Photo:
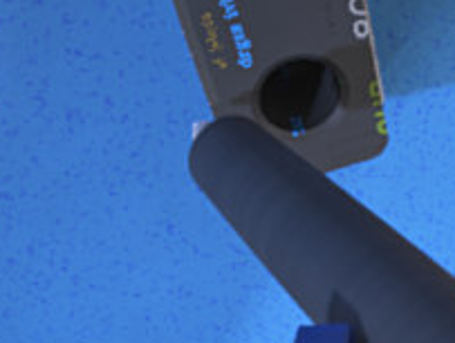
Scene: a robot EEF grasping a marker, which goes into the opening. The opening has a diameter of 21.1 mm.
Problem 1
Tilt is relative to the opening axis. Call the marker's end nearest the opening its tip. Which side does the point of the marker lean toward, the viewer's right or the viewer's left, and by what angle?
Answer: The viewer's left, 18°
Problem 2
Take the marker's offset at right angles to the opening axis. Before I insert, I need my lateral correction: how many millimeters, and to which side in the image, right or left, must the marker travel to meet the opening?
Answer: 25.7 mm, right
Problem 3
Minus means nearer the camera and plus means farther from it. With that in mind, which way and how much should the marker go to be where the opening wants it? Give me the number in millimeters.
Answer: +2.7 mm
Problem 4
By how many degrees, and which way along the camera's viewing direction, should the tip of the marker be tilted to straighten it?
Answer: 7° toward the camera
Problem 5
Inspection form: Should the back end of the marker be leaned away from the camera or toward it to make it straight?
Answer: The back end should be leaned 7° away from the camera.
